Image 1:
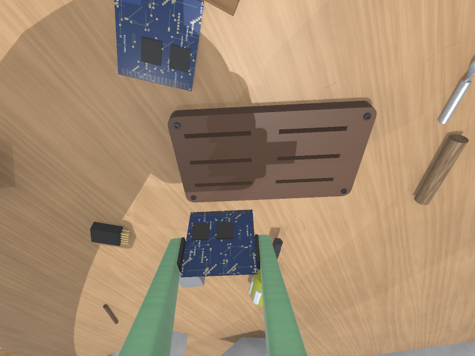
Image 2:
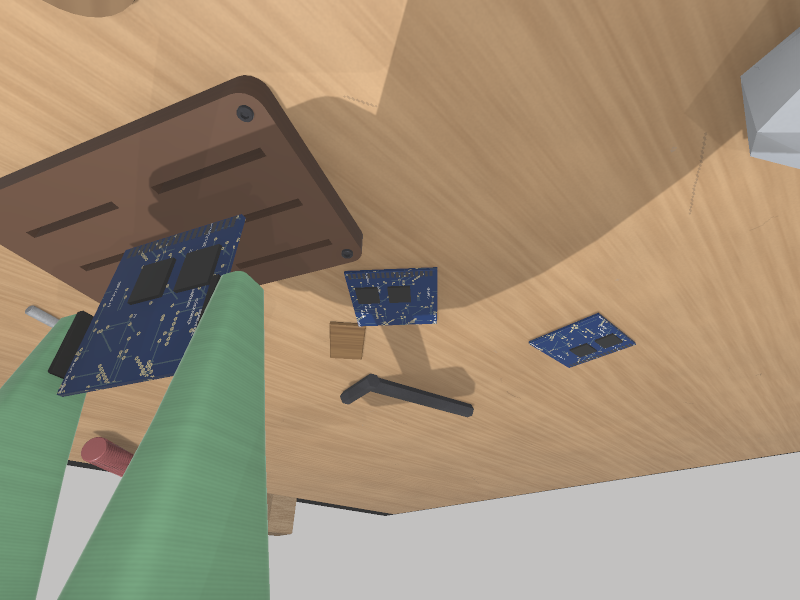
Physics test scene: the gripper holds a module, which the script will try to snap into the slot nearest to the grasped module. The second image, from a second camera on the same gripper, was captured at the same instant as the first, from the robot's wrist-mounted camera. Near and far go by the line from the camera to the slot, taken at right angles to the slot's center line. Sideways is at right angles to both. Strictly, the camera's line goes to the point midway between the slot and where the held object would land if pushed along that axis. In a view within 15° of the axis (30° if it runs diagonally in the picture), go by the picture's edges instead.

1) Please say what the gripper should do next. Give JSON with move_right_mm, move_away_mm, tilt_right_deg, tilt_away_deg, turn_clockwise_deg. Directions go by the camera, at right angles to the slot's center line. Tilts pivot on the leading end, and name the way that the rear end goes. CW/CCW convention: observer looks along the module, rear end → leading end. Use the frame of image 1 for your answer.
{"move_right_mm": 0.4, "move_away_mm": -0.1, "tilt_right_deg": 0, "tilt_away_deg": 0, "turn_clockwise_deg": 0}

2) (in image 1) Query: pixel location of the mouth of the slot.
(223, 184)

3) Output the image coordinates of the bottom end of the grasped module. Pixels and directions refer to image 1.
(221, 211)

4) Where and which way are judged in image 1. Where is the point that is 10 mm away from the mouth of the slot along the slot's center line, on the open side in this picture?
(222, 194)

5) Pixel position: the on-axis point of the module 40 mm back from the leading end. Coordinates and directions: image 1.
(219, 270)

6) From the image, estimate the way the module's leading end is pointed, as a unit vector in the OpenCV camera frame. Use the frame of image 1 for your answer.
[-0.02, -0.66, 0.75]

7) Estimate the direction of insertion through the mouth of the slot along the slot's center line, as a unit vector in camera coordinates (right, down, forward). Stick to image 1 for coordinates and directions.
[-0.01, -0.66, 0.75]

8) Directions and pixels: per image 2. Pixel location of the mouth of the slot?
(206, 172)

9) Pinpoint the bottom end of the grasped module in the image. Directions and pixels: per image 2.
(183, 234)

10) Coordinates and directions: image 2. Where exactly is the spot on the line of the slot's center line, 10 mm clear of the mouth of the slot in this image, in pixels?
(197, 195)

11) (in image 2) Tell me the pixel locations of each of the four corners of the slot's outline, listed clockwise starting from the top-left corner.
(150, 187), (260, 147), (266, 156), (158, 194)

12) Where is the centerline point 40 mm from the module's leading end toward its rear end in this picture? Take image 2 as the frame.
(128, 373)

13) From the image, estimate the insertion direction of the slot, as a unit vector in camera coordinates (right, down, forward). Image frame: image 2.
[0.00, -0.82, 0.57]

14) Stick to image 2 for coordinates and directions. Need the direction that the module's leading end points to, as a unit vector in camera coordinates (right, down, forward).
[0.00, -0.82, 0.57]

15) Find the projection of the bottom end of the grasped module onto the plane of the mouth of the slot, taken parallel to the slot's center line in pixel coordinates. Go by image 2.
(207, 171)

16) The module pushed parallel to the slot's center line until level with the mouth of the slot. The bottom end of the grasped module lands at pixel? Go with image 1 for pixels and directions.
(222, 184)
